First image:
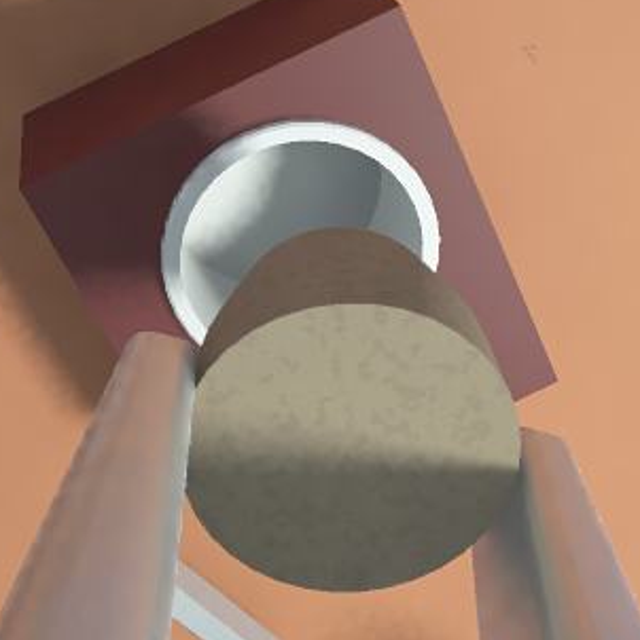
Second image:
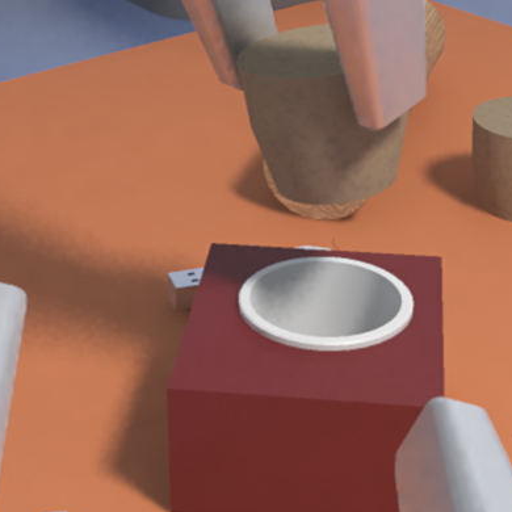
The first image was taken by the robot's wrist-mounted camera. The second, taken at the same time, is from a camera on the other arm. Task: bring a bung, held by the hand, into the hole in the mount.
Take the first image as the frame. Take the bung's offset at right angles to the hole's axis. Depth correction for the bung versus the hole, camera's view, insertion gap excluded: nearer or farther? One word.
farther

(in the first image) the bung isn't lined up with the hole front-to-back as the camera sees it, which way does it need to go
back, away from the camera

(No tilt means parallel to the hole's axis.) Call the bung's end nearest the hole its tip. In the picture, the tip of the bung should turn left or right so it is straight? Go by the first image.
left

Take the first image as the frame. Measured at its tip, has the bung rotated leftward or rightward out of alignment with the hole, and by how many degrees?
Rightward, 8°

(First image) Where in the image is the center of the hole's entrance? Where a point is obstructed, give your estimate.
[303, 257]

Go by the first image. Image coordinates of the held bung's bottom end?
[338, 325]

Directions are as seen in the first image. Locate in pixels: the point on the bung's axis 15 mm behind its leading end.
[344, 391]

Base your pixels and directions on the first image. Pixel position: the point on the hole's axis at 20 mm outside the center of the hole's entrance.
[329, 323]

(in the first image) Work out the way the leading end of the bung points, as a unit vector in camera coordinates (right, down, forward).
[-0.05, -0.46, 0.89]

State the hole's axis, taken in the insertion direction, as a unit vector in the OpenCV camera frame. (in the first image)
[-0.19, -0.43, 0.88]

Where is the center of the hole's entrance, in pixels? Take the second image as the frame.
[325, 297]

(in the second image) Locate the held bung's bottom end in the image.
[336, 179]

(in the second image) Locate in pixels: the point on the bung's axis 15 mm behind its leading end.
[328, 110]

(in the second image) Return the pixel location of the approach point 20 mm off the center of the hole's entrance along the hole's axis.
[328, 212]

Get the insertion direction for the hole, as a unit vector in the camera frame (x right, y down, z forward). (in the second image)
[0.00, 0.87, 0.49]

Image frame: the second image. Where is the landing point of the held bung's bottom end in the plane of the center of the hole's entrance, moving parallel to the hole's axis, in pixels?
[331, 291]

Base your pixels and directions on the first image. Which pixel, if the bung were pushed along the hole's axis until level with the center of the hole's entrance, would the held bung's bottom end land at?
[303, 238]
